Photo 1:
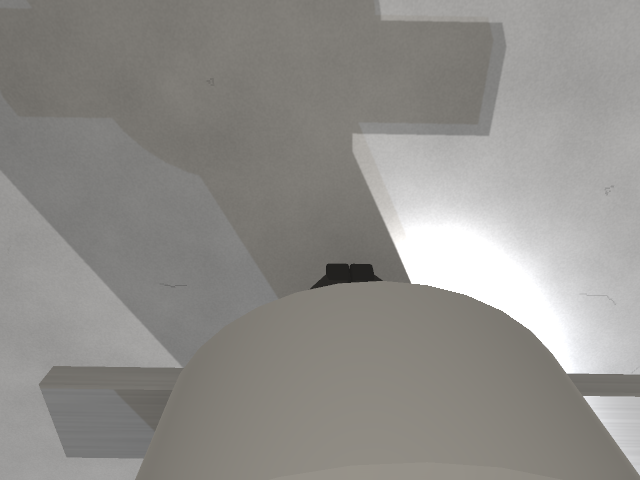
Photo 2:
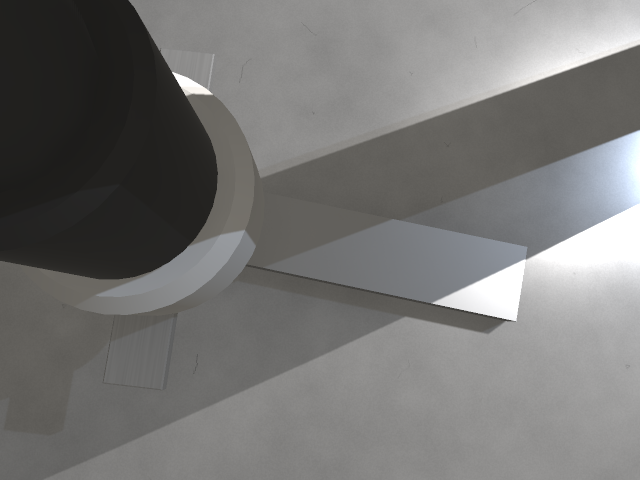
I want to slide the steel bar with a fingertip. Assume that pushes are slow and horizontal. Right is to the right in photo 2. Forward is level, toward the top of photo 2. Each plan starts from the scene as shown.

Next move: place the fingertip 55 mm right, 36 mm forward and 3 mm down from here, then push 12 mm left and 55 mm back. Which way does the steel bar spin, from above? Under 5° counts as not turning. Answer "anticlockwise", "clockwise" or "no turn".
anticlockwise

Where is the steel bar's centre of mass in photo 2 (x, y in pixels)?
(376, 255)

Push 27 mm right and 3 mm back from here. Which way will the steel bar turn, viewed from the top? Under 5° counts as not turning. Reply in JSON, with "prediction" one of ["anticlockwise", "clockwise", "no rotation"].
{"prediction": "no rotation"}

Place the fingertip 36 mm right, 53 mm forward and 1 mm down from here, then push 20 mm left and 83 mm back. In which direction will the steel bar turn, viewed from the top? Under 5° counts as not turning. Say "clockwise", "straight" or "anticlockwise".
anticlockwise

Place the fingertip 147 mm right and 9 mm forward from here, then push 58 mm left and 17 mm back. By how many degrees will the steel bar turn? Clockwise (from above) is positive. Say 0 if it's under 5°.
15

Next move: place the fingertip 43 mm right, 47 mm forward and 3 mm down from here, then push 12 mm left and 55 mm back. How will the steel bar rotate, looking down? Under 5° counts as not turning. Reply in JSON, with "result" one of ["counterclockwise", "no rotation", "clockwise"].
{"result": "counterclockwise"}

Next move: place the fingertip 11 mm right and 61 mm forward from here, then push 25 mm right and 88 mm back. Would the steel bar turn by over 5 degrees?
Yes

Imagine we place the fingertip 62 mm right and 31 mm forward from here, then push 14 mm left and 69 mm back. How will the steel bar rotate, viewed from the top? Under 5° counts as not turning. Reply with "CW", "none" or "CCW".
CCW

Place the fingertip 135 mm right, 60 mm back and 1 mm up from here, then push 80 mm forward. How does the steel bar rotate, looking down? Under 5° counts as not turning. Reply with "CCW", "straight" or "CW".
CCW
